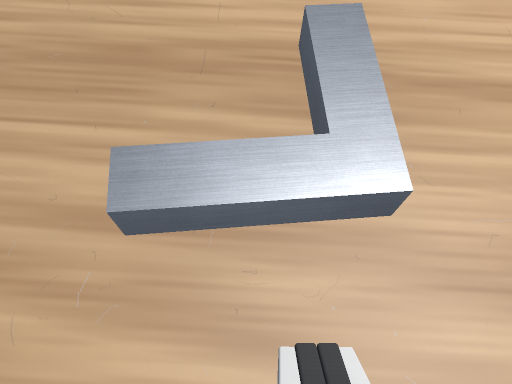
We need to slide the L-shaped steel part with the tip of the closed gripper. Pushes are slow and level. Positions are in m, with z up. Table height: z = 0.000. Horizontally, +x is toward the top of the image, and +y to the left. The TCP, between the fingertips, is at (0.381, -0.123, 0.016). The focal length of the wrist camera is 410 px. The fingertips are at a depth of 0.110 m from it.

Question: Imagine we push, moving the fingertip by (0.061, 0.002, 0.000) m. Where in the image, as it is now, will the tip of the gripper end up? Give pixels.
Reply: (298, 167)

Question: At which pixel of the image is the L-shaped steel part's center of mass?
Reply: (293, 140)

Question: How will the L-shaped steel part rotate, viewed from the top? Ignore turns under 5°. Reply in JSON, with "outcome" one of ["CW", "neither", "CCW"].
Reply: {"outcome": "neither"}

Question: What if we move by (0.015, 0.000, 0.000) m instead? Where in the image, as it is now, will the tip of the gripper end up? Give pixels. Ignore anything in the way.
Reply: (311, 312)
